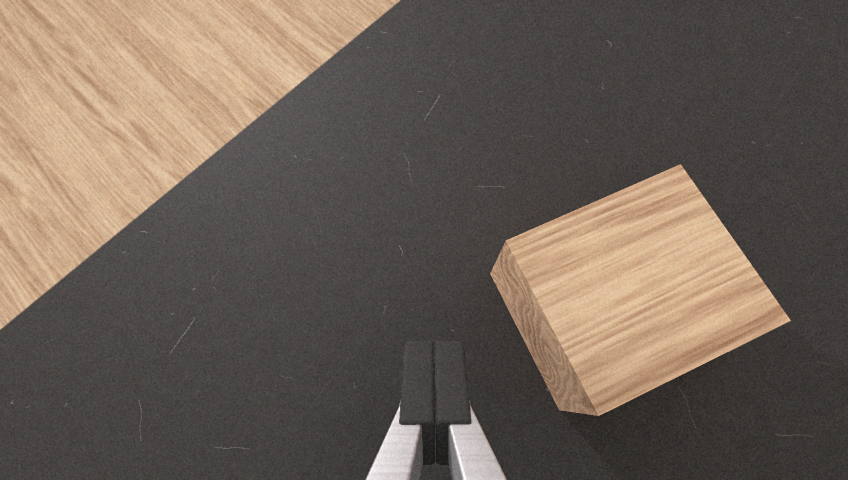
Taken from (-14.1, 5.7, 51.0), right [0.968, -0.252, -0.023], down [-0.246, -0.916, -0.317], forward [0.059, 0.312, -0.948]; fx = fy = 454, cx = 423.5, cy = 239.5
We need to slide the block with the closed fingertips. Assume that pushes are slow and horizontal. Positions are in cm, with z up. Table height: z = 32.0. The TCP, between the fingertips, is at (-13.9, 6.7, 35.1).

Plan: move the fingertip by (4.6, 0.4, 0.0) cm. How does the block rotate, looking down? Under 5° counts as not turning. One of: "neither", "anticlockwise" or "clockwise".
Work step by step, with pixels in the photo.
The push goes from (434, 360) to (560, 314).
In the photo, it goes mostly right.
The center of mass is at (616, 293). Projected to the push's height, it's at (626, 288).
The push's line passes through the center of mass.
Pushing right, through the center of mass, slides it with almost no turn.
Answer: neither
